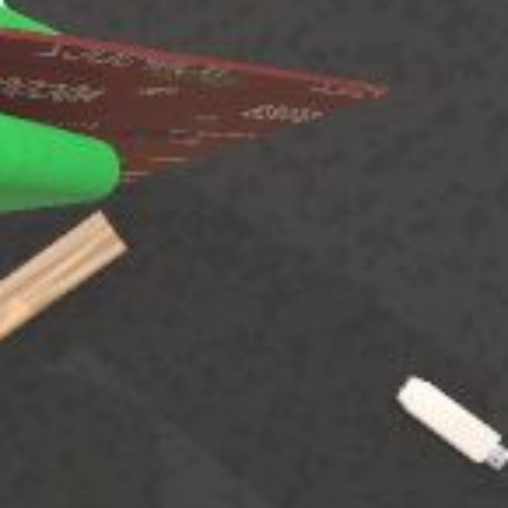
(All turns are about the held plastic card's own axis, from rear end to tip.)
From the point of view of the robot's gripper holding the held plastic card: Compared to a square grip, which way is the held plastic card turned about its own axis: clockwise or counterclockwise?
Counterclockwise

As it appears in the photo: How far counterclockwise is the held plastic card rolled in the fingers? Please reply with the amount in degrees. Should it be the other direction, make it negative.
8
